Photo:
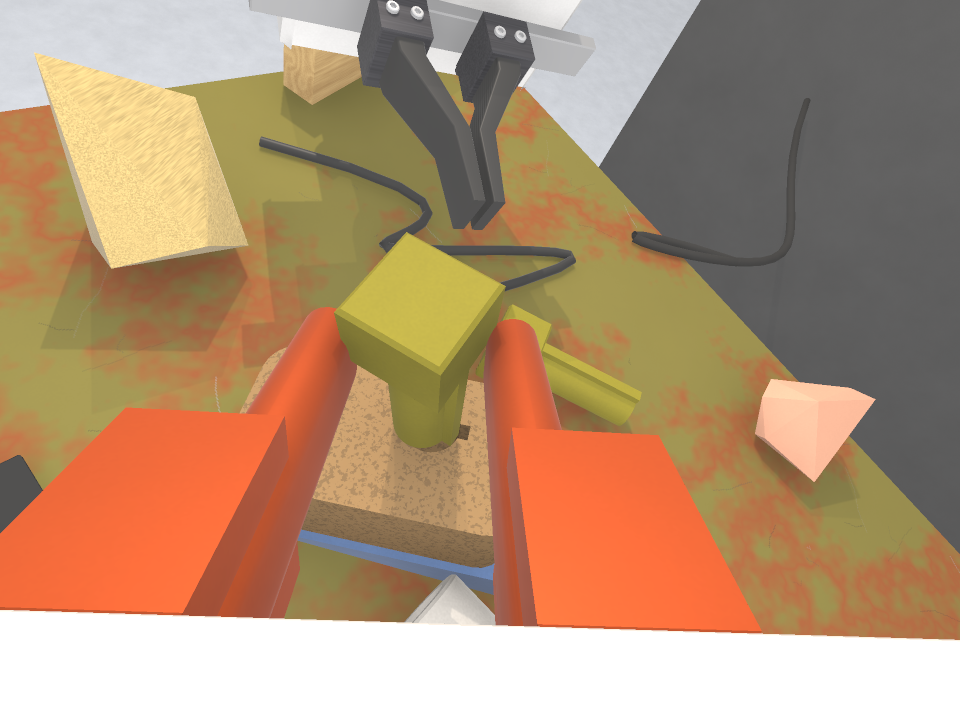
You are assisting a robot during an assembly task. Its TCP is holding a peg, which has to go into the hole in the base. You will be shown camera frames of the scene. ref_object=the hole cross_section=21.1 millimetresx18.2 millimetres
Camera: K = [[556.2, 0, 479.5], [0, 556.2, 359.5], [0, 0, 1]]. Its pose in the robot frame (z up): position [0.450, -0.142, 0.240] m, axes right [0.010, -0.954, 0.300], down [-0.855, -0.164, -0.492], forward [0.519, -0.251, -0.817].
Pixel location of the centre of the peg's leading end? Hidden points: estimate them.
(422, 420)
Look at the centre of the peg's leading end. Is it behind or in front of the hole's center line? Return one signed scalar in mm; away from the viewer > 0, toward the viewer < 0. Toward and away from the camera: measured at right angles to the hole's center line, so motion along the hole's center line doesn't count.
0.4
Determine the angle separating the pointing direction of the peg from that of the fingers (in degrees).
55.6°
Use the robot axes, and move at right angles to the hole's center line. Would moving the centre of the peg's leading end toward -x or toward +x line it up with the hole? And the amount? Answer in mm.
-x, 0.2 mm
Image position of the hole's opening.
(431, 425)
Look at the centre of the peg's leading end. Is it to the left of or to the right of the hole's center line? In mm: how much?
left, 2.9 mm
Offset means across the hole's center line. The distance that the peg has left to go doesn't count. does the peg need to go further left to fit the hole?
no
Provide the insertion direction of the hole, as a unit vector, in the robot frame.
[-0.04, -0.22, -0.97]
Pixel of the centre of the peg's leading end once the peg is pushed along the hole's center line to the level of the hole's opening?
(422, 424)
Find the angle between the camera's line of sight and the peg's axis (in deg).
21.5°
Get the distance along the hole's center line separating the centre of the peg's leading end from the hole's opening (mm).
2.6 mm
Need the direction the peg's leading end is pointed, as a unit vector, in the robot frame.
[0.06, -0.21, -0.98]
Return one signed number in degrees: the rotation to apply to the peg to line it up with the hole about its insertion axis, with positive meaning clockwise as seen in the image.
-19.6
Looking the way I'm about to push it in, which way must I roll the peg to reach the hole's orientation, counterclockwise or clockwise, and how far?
Counterclockwise, 19.6°.
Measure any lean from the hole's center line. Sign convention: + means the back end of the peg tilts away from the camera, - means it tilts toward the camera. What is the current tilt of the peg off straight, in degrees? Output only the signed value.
-5.8
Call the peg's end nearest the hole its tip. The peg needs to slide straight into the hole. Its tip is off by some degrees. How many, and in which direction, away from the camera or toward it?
5.8 degrees, away from the camera.
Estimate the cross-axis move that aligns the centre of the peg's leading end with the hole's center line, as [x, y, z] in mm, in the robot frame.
[-0.2, -2.9, 0.7]
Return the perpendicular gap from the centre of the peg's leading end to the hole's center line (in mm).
3.0 mm
